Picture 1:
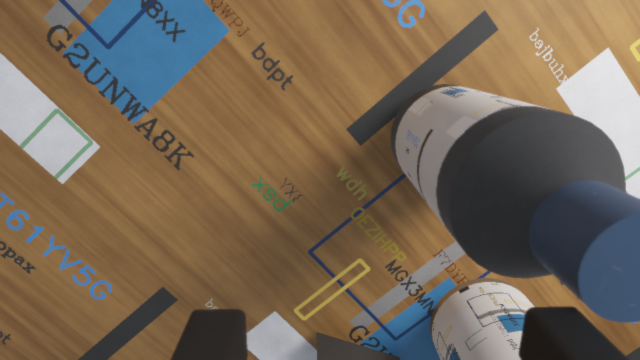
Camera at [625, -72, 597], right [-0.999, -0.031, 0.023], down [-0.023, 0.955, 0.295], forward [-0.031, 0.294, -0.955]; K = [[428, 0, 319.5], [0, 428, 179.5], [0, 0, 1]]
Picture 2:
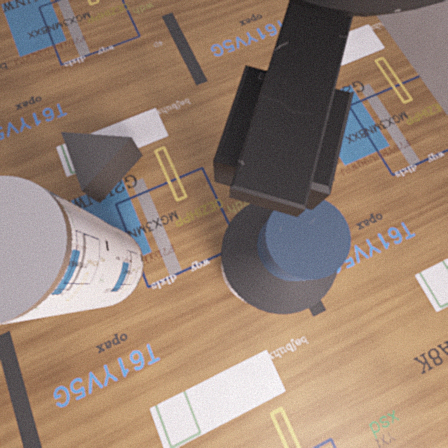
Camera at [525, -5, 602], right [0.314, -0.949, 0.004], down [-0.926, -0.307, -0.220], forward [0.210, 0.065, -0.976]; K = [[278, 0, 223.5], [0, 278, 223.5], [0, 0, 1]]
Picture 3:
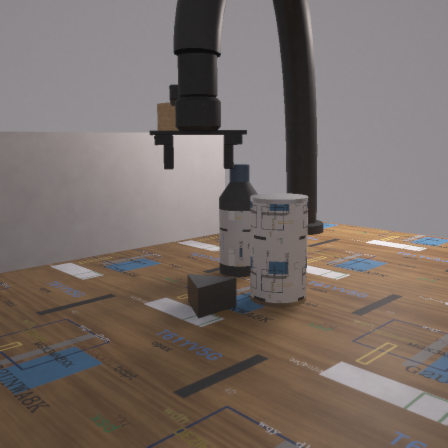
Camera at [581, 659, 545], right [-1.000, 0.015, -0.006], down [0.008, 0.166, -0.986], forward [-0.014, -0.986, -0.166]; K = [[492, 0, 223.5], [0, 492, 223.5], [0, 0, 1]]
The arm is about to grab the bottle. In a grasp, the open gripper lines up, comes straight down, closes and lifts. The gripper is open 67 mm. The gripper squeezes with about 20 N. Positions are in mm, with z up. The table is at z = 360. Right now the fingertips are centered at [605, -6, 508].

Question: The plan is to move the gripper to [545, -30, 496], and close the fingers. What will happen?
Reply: It's held firmly, and lifts cleanly.

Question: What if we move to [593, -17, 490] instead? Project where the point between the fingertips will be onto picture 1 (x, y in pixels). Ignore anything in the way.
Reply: [419, 259]

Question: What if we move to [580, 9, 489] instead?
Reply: [452, 333]

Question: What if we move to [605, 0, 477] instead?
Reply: [366, 287]

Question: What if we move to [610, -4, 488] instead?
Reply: [353, 293]

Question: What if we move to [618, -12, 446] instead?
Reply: [322, 214]

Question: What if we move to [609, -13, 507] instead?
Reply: [366, 305]

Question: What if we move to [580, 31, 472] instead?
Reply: [427, 356]

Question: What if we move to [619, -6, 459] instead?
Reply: [320, 242]
